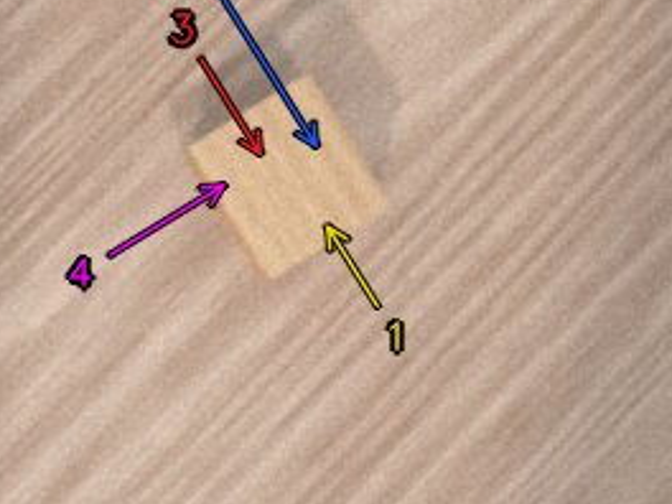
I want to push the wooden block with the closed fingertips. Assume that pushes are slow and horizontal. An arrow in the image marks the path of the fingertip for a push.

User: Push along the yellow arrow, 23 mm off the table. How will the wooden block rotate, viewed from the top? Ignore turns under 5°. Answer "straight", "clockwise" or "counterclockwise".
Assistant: straight
